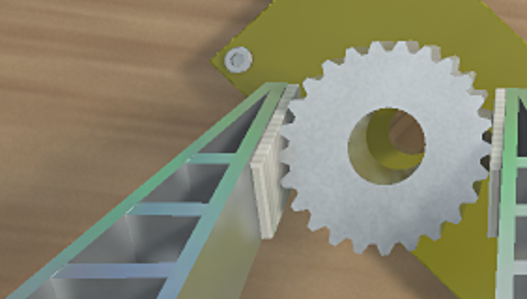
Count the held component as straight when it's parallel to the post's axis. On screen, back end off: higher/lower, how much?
Lower, 3°

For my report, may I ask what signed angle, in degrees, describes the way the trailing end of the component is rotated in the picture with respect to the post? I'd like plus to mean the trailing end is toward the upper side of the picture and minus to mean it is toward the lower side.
-3°

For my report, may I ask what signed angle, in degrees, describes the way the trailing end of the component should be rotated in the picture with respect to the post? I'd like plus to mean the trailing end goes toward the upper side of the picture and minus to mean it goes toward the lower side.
+3°
